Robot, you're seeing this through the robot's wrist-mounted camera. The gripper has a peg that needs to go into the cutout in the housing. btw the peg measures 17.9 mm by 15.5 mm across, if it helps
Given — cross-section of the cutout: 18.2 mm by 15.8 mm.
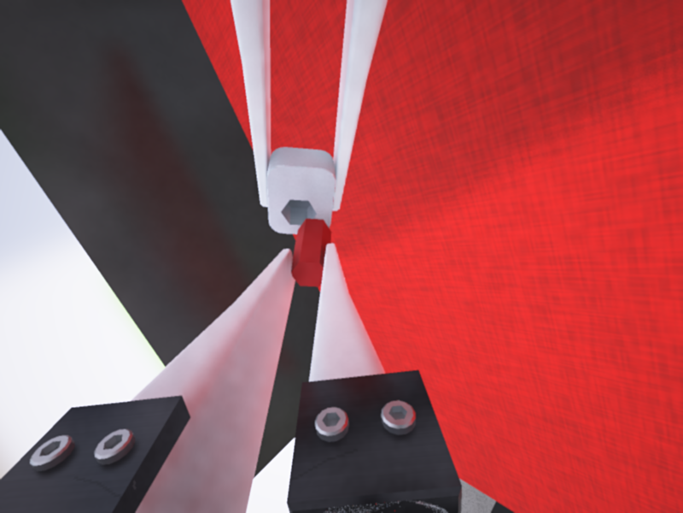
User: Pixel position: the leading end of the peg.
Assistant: [314, 230]
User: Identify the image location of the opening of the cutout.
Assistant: [298, 213]
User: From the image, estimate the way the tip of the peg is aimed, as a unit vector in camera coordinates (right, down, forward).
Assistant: [0.02, -0.68, 0.73]
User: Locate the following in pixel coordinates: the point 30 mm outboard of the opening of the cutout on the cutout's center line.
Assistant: [297, 255]
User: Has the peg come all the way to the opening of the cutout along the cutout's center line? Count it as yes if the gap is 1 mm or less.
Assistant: Yes
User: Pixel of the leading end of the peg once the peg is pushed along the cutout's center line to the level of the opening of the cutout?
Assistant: [314, 229]
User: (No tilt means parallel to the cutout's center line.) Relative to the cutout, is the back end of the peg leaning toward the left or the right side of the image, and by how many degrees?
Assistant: Toward the left side, 5 degrees
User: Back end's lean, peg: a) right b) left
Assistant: b
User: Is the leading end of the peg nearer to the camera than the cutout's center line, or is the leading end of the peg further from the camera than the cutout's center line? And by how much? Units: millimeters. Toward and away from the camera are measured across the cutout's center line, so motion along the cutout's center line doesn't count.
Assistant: 10.9 mm further
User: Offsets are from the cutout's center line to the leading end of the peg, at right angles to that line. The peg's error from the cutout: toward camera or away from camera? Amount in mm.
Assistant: Away from camera, 10.9 mm.
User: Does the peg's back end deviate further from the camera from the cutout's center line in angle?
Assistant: No
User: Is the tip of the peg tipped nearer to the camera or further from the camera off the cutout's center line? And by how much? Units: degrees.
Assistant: 3 deg further
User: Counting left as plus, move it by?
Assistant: 8.2 mm
